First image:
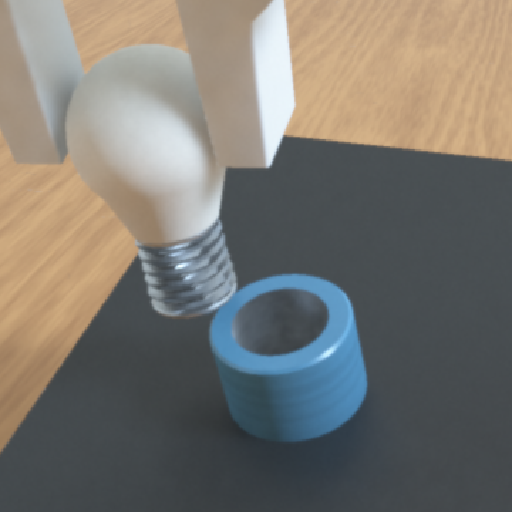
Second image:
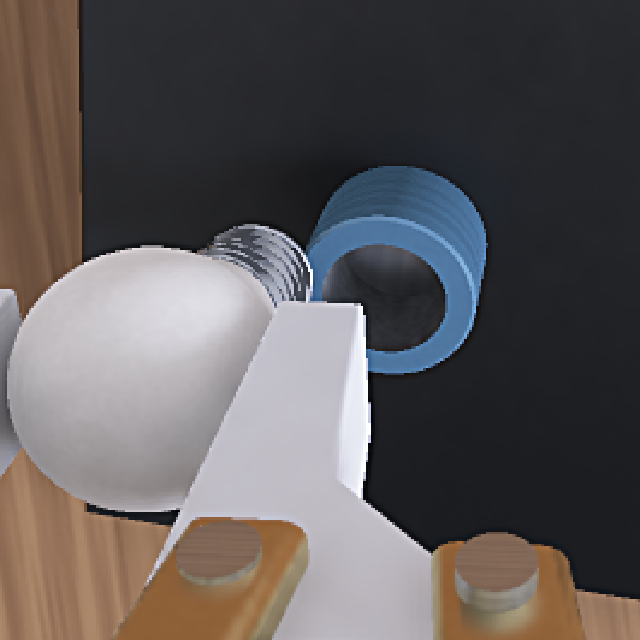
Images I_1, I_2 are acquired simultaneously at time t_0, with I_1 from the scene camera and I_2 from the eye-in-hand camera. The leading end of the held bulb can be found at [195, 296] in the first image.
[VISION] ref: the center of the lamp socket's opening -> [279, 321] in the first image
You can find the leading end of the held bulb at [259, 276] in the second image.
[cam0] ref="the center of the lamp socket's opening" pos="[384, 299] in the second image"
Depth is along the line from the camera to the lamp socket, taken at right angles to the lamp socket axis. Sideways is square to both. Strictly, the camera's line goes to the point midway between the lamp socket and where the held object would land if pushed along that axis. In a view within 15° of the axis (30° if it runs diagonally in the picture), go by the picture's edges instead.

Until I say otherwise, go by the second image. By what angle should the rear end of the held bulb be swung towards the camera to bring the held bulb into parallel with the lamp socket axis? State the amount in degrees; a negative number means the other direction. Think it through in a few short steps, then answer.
Leading end at [259, 276]
30 mm back along its center line: [127, 402]
If it were straight, that would be at [162, 458]
The difference has a component of 36.7 px nearer to the camera
At about 9.78 px/mm, that's 36.7 / 9.78 = 3.8 mm
Its rear end leans asin(3.8 / 30) = 7° that way, so its leading end points further from the camera
Final answer: -7
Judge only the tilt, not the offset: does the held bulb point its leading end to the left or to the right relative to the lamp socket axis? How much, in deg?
Right, 8°
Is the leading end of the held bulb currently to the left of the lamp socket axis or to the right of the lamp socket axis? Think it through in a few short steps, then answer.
Leading end at [259, 276], lamp socket at [384, 299]
Gap along the axis ≈ 1.1 mm
Pushed straight in, it lands at [262, 271]
Its miss has a component of 123.0 px to the left
Scale that way ≈ 9.73 px/mm
Offset = 123.0 / 9.73 = 12.6 mm
Final answer: Left
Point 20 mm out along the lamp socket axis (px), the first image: [251, 204]
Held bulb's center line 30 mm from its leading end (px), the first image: [141, 97]
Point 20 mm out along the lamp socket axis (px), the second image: [347, 412]
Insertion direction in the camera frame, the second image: [0.03, -0.47, 0.88]
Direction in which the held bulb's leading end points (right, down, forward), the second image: [0.10, -0.31, 0.95]
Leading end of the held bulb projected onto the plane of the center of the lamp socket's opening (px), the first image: [197, 302]
